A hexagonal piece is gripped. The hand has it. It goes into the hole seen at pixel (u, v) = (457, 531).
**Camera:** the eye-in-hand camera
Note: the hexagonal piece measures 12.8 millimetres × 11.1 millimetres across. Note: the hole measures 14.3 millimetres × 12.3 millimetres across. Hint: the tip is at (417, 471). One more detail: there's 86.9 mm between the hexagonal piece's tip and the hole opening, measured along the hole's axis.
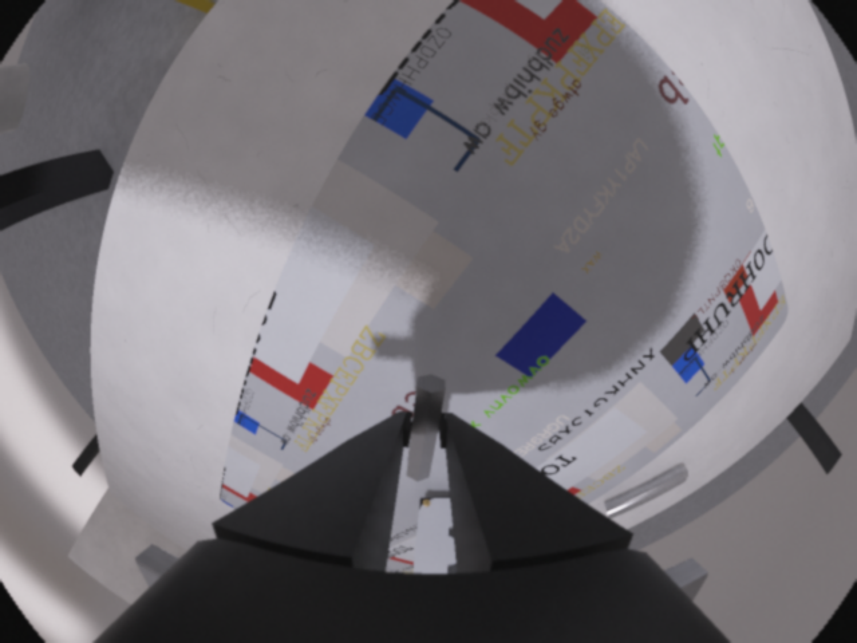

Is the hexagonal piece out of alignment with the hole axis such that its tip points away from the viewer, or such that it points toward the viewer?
toward
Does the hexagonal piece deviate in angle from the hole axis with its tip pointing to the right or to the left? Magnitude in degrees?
4° left
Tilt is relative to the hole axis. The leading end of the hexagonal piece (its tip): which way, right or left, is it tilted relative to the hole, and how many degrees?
Left, 4°
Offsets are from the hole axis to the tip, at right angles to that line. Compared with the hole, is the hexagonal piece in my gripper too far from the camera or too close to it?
It's too close to the camera.
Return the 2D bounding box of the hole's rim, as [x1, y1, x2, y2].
[448, 523, 465, 539]
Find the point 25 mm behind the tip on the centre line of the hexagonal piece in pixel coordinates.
(423, 436)
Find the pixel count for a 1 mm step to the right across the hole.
1.4
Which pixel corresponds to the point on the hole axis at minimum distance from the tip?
(473, 466)
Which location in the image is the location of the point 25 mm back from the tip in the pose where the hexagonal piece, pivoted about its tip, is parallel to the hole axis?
(417, 440)
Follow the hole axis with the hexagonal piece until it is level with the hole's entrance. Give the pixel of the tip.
(418, 535)
